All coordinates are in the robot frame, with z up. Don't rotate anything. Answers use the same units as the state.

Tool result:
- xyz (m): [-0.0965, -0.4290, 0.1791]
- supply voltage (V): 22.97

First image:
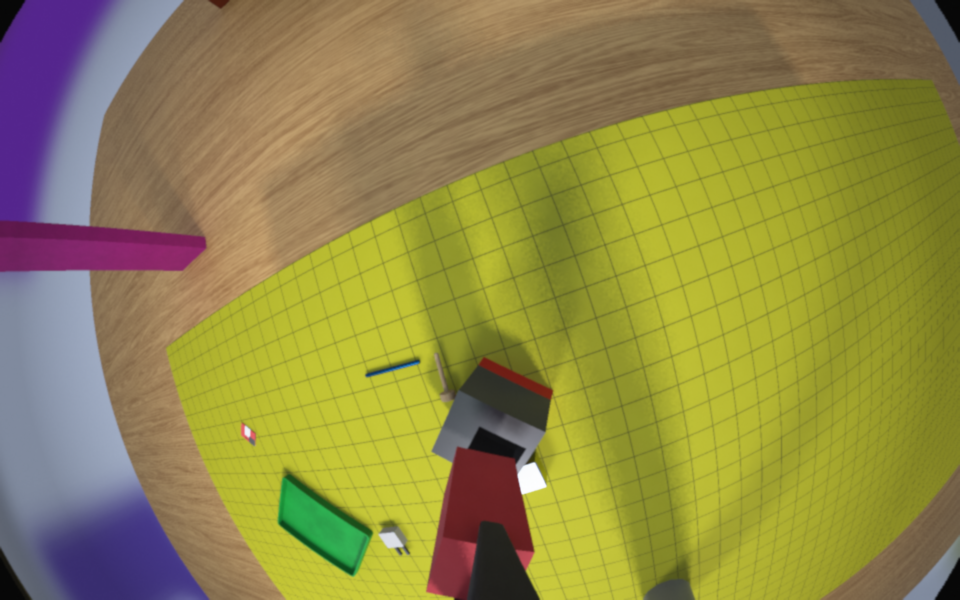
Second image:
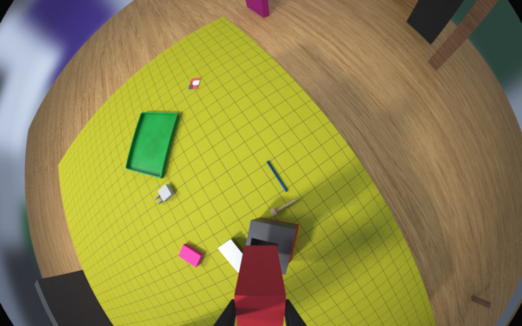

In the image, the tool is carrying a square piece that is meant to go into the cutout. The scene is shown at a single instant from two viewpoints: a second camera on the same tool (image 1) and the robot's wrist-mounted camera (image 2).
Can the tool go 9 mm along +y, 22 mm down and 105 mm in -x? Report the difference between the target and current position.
[-0.1050, 0.0090, -0.0220]
